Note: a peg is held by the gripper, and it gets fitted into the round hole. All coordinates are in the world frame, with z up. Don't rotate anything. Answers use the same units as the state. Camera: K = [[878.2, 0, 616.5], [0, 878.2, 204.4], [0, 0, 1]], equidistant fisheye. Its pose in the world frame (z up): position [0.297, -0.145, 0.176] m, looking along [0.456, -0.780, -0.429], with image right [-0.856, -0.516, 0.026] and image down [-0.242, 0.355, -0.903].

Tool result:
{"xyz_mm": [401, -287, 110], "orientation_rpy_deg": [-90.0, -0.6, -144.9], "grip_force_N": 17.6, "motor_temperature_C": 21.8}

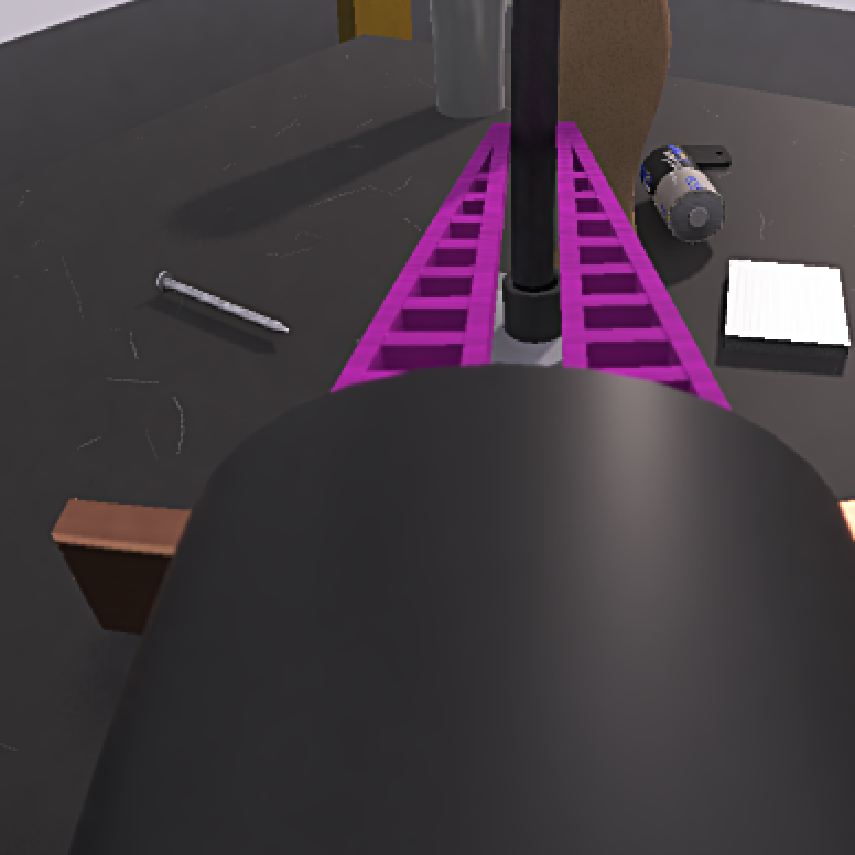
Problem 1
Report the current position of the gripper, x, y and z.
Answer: [401, -287, 110]

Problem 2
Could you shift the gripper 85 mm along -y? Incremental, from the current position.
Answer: [0, -85, 0]

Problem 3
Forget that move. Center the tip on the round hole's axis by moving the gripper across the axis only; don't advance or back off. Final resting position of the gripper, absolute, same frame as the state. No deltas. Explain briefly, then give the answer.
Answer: Now at [401, -287, 110]
Move by [4, -6, 0]
x: 401 + 4 = 405
y: -287 - 6 = -293
z: 110 + 0 = 110
=> [405, -293, 110]
